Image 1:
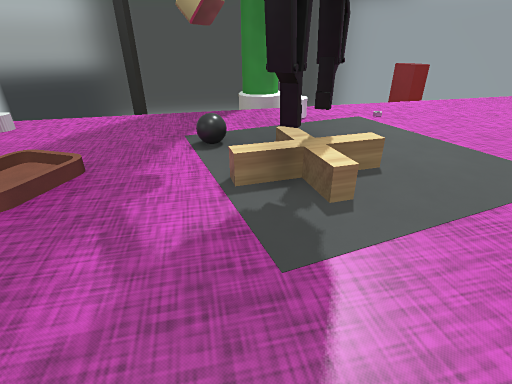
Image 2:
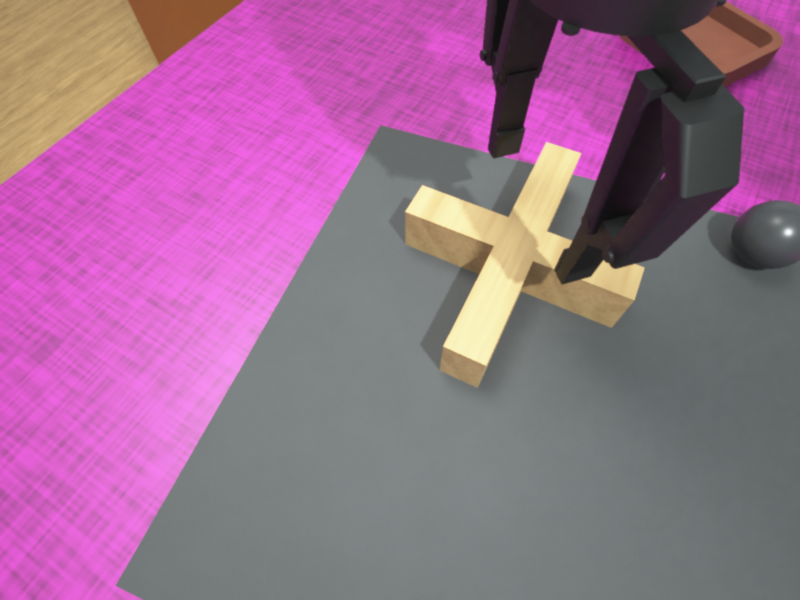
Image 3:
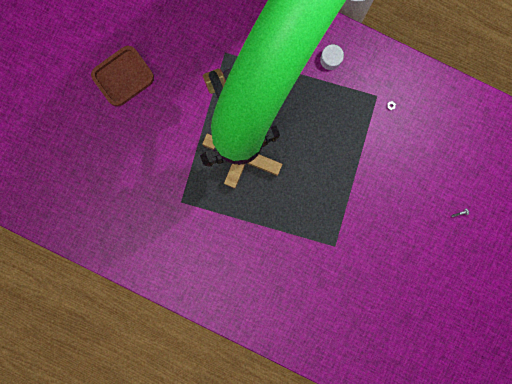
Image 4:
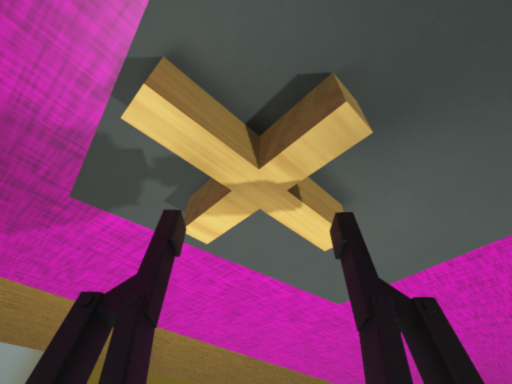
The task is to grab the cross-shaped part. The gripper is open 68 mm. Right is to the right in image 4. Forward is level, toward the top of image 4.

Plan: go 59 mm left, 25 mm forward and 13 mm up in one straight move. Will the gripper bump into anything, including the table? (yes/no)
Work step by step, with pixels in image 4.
Path of the gripper's tip: (257, 220) to (95, 204)
Height above the table: 51 mm to 65 mm
Nothing is in the way.
Answer: no
